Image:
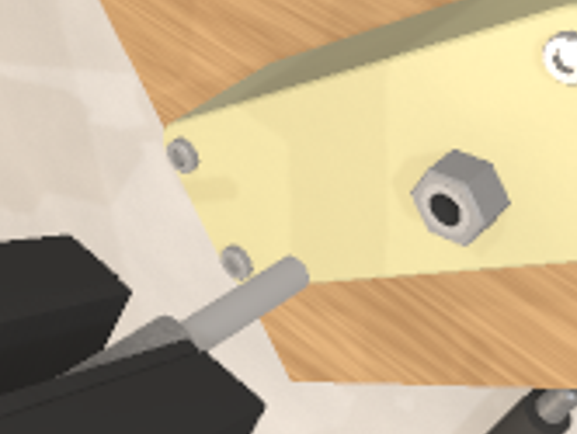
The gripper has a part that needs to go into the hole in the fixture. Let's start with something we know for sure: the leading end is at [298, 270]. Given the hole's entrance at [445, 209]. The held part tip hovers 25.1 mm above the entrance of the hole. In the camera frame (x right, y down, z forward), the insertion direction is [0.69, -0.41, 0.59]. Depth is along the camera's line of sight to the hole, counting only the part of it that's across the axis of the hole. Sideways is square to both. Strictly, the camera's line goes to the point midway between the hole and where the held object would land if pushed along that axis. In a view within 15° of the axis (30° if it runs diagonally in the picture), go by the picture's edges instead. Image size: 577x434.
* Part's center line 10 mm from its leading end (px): [233, 311]
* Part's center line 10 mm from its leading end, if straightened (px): [236, 318]
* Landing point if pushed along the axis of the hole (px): [432, 165]
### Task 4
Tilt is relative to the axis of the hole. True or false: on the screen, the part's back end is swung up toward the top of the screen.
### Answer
True
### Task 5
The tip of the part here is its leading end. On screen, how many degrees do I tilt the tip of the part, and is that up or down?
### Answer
4°, up
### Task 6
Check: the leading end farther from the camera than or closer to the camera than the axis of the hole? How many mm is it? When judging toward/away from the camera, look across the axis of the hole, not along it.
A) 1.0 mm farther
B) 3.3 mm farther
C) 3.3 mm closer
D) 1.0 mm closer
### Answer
C
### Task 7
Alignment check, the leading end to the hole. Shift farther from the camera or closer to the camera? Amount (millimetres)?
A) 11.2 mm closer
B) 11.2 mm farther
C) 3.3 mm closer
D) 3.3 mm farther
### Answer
D
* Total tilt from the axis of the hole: 5 degrees
